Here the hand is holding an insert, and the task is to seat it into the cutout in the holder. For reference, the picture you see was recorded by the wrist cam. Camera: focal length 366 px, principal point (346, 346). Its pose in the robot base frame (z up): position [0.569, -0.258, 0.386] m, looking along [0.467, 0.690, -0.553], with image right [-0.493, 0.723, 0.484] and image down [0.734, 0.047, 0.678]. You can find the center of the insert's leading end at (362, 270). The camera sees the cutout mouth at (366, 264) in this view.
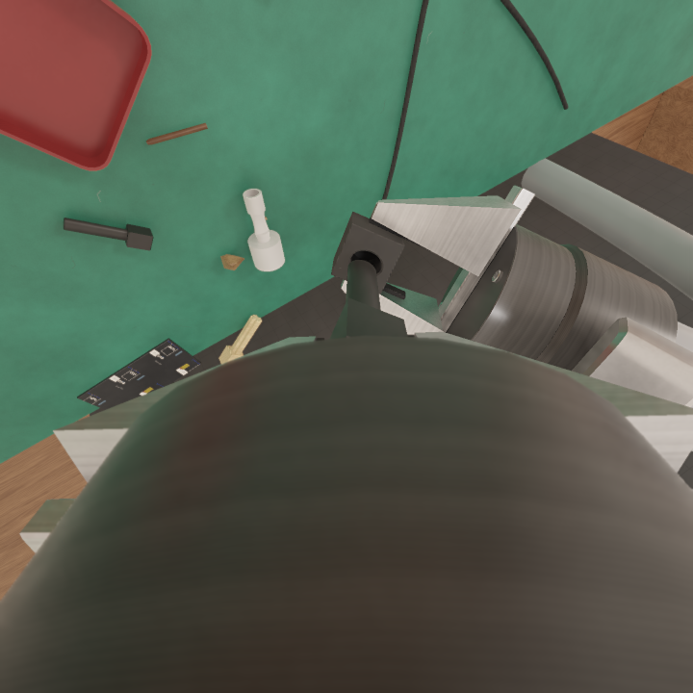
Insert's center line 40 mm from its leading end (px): (363, 317)
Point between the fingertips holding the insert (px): (365, 346)
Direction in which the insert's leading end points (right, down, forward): [0.02, -0.53, 0.85]
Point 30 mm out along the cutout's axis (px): (368, 293)
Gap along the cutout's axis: 7 mm
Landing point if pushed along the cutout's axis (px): (361, 264)
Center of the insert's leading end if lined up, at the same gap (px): (366, 270)
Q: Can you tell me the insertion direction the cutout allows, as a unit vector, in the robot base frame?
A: [0.00, 0.58, -0.81]
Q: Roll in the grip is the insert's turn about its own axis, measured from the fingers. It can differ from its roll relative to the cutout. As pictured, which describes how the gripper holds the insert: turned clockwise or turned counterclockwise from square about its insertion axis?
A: It's held turned clockwise from square.
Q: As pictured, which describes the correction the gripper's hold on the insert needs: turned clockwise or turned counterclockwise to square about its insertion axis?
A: It needs to be turned counterclockwise.
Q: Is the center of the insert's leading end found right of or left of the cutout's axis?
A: Left
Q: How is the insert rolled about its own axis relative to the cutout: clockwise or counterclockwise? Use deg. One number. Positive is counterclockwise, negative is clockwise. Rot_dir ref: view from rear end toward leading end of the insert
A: 0
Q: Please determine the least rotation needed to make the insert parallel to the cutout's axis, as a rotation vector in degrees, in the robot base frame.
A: [0, 0, 0]
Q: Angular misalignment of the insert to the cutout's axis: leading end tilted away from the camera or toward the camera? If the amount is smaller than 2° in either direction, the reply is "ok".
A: ok
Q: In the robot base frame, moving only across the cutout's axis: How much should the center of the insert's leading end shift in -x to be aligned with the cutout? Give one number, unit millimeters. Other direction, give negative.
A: +1
